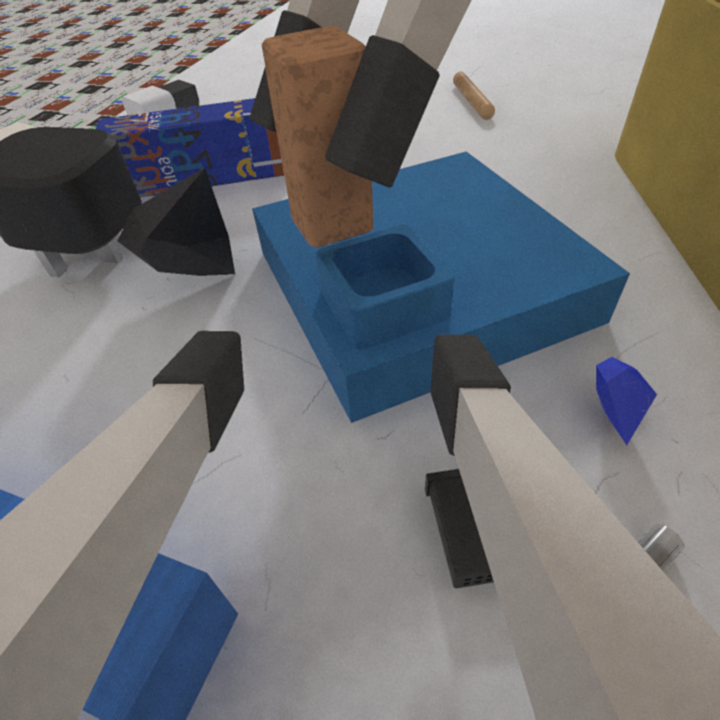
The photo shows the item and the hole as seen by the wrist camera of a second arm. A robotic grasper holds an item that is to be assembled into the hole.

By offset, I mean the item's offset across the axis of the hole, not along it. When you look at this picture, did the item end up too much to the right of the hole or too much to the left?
left
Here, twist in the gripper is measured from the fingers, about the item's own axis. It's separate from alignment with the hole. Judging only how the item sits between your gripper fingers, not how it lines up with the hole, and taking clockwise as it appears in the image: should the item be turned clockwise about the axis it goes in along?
No
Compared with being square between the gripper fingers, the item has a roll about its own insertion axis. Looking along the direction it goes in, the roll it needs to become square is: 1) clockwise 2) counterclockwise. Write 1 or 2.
2
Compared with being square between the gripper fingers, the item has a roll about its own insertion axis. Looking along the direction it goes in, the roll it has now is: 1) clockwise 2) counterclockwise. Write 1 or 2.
1
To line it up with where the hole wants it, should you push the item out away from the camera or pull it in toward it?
Pull in
